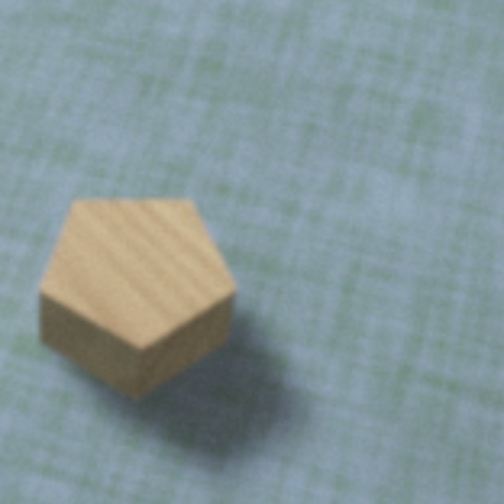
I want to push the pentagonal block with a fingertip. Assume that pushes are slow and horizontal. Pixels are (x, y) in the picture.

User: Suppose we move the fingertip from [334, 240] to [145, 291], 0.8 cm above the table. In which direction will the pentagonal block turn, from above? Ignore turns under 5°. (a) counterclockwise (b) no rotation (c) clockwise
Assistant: b

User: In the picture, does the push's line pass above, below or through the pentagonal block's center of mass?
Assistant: Through it

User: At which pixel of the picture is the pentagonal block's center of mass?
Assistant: [133, 291]

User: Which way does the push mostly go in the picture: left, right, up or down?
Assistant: left
